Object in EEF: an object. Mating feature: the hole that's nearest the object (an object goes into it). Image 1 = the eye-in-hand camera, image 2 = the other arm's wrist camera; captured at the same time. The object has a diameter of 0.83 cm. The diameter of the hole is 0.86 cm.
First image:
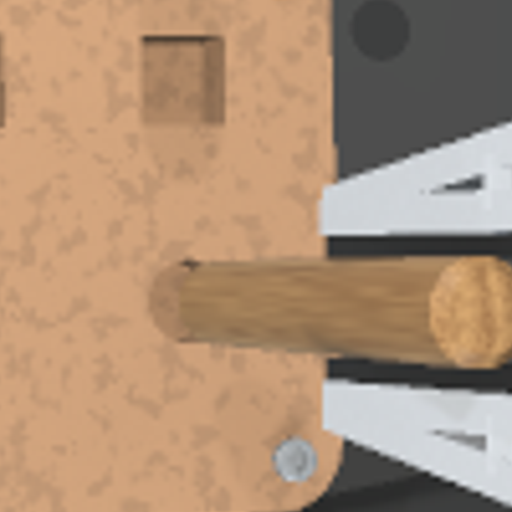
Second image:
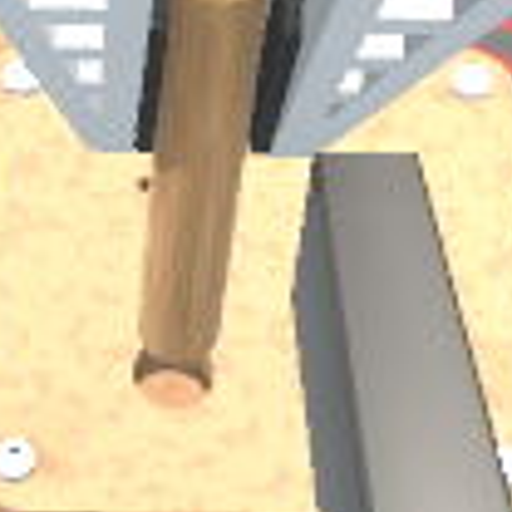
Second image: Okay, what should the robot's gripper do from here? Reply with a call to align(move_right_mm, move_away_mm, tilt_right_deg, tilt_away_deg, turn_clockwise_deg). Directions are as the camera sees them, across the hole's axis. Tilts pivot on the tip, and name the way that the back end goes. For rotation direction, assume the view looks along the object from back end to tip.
align(0.0, 0.0, 0, 0, 0)
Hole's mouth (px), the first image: [188, 301]
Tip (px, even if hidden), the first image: [215, 302]
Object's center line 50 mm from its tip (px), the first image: [430, 310]
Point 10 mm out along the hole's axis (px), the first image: [221, 303]
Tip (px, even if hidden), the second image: [177, 333]
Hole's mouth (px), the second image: [173, 372]
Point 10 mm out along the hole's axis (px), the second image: [178, 324]
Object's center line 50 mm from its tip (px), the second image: [212, 28]
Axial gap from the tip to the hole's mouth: 8.2 mm
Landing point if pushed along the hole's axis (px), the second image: [173, 372]
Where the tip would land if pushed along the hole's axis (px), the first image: [188, 301]
